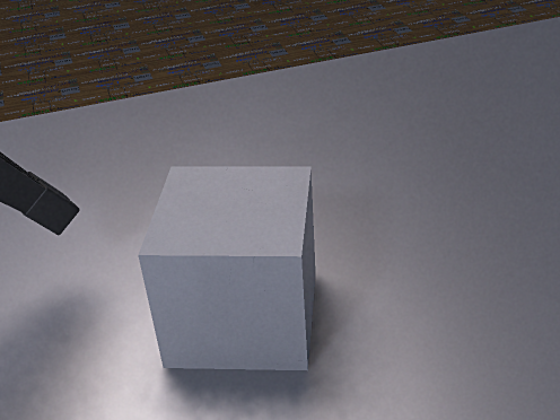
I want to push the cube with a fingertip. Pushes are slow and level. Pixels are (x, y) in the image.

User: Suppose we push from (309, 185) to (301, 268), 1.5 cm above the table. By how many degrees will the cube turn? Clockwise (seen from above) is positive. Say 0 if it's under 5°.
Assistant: 34
